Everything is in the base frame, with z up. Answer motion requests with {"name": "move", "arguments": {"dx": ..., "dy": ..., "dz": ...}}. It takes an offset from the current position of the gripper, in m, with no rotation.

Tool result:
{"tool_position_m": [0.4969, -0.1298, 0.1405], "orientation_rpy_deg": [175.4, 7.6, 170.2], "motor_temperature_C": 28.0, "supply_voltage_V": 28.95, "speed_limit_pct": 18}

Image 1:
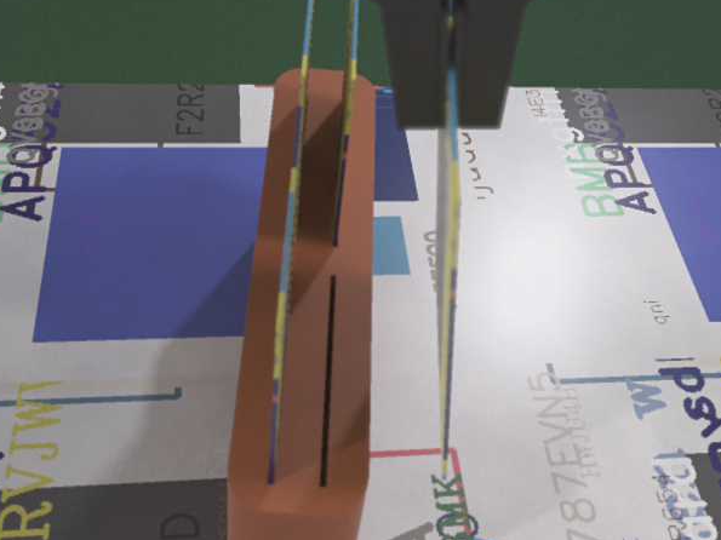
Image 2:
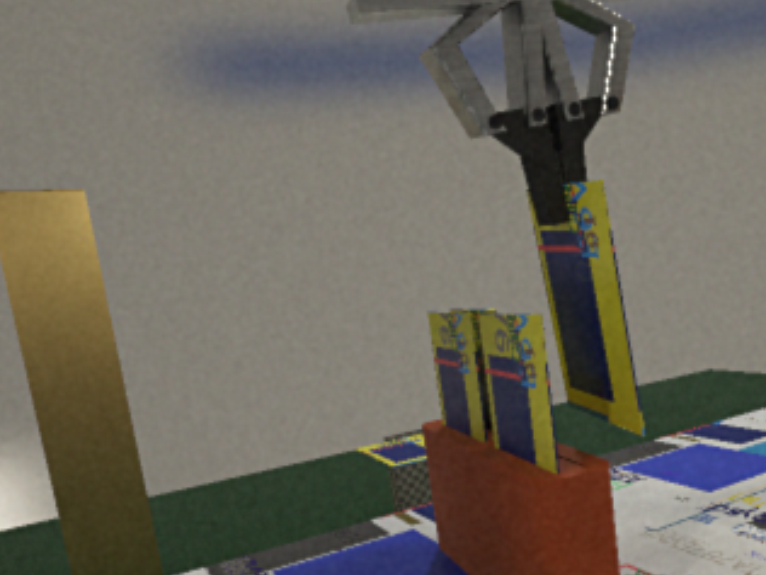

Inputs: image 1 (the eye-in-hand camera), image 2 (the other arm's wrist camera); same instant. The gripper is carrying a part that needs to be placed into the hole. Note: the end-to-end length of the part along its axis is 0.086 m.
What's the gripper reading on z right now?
0.1405
